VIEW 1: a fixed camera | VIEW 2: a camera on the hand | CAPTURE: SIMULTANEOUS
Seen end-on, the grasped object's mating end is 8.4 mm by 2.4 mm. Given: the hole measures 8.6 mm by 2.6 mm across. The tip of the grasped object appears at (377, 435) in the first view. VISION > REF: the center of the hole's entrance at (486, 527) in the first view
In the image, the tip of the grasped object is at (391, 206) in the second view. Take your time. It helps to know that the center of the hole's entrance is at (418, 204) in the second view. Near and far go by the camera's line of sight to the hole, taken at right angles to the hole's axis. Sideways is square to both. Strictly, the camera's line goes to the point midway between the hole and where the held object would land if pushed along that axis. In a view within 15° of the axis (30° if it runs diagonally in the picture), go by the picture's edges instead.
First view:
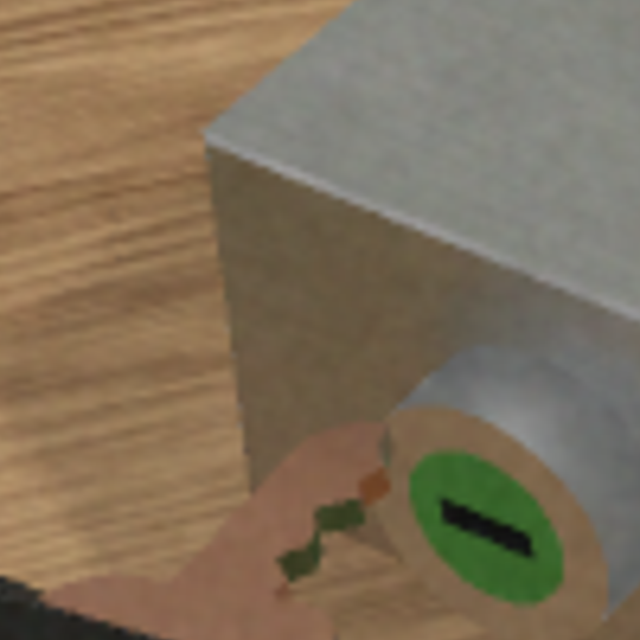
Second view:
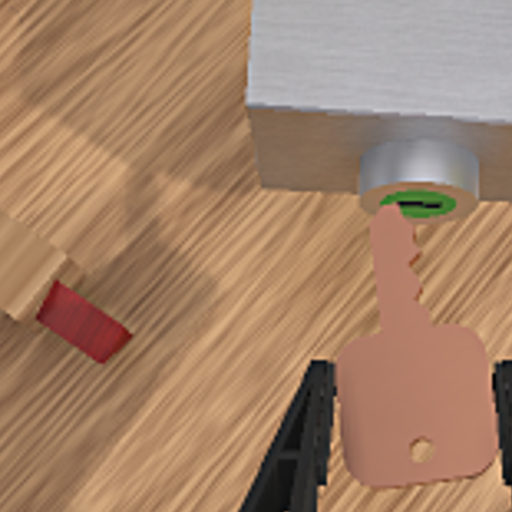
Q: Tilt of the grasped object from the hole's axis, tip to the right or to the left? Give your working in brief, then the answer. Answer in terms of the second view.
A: Tip at (391, 206)
30 mm back along its center line: (412, 372)
If it were straight, that would be at (387, 376)
The difference has a component of 24.8 px to the right
At about 6.02 px/mm, that's 24.8 / 6.02 = 4.1 mm
Its tail end leans asin(4.1 / 30) = 8° that way, so its tip points to the left
Answer: Left
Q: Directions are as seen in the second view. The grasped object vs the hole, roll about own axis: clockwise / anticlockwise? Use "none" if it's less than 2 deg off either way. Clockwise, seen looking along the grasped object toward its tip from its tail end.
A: Anticlockwise
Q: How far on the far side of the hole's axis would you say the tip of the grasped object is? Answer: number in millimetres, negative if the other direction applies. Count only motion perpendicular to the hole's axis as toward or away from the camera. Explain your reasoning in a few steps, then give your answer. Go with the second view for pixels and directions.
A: The second view: tip at (391, 206), hole at (418, 204)
The first view: tip at (377, 435), hole at (486, 527)
Let g be the gap along the axis, d the offset away from the second view's camera, and s the offset to the right in the second view
s ≈ -4.9 mm
In the second view it looks 0.5 mm out along the axis: 0.94 g + 0.35 d + 0.01 s = 0.5
In the first view it looks -10.6 mm across the axis (down is positive): 0.65 d + 0.76 s = -10.6
Solving: g = 4.5 mm, d = -10.6 mm
Answer: -10.6
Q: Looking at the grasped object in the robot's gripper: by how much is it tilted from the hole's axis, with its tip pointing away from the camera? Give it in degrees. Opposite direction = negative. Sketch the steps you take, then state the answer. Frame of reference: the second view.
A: If it were straight, the grasped object would be seen about 70° from end-on
It's seen about 65° from end-on
Its tail end leans 70 - 65 = 5° nearer to the camera, so its tip points further from the camera
Answer: 5
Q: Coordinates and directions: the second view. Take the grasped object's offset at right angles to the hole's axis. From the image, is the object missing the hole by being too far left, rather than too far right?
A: Yes
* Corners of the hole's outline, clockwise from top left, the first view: (439, 495), (531, 534), (533, 560), (441, 520)
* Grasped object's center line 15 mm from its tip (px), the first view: (276, 545)
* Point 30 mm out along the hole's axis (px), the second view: (416, 361)
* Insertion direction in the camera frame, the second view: [0.02, -0.97, 0.23]
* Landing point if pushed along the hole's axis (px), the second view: (391, 182)
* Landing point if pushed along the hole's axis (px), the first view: (413, 401)
